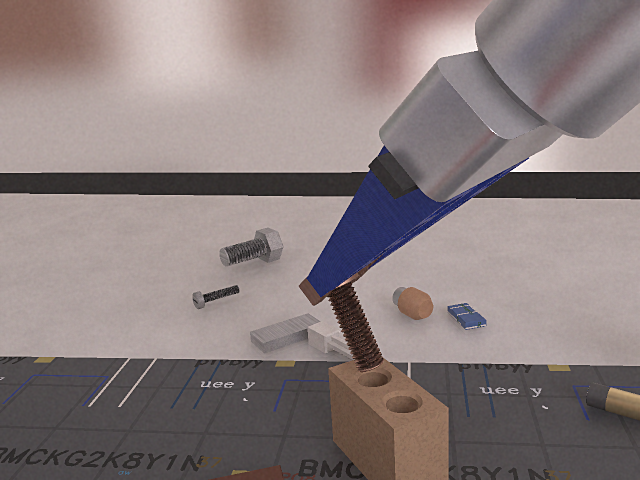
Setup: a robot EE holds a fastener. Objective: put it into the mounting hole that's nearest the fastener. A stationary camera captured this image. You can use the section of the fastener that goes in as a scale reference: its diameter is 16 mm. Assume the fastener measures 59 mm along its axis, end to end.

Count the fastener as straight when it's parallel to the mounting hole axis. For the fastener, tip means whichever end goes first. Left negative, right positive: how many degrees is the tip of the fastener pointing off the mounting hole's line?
20°

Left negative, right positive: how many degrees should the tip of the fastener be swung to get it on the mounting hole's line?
-20°

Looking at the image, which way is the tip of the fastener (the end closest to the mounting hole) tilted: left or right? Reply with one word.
right

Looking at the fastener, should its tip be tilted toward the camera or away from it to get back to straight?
away

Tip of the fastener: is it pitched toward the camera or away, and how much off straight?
Toward, 14°
